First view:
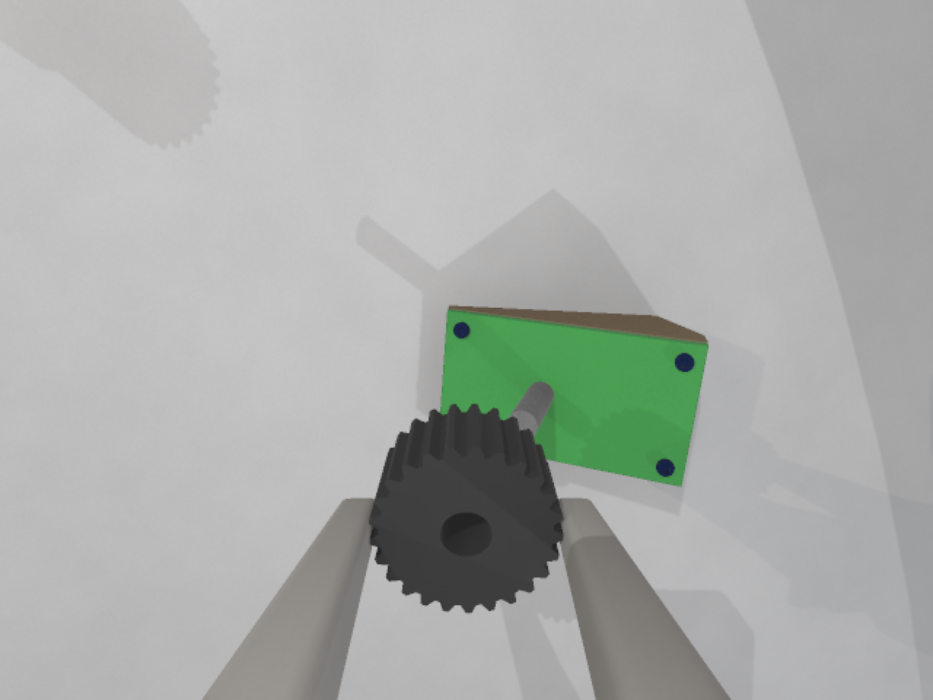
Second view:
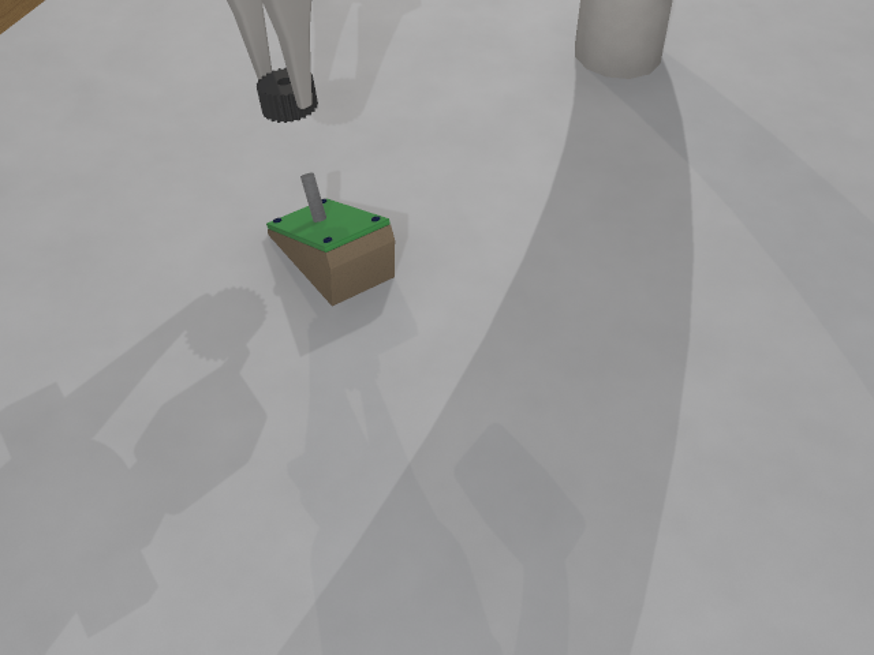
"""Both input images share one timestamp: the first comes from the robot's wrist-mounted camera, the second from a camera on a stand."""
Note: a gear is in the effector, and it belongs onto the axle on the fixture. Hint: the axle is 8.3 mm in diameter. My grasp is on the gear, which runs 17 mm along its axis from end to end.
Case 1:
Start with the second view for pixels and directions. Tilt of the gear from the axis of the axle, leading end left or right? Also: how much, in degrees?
Left, 4 degrees

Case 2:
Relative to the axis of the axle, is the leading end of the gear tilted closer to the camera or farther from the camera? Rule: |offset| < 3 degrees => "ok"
Farther

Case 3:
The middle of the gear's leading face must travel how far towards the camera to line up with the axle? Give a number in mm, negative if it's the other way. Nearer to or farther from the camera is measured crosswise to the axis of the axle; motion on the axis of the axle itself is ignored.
3.9

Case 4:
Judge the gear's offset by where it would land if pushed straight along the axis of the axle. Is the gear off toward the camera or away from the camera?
away from the camera
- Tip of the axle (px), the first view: (522, 425)
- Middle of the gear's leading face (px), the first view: (466, 479)
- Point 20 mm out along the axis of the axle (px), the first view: (504, 455)
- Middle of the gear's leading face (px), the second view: (290, 107)
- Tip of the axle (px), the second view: (307, 175)
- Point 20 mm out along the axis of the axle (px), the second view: (297, 142)
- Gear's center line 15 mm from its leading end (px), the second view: (285, 84)
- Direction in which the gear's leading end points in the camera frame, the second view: [0.10, 0.74, 0.67]
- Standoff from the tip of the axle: 39.8 mm
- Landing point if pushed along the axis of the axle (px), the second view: (308, 173)
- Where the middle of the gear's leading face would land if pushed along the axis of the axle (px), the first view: (511, 413)
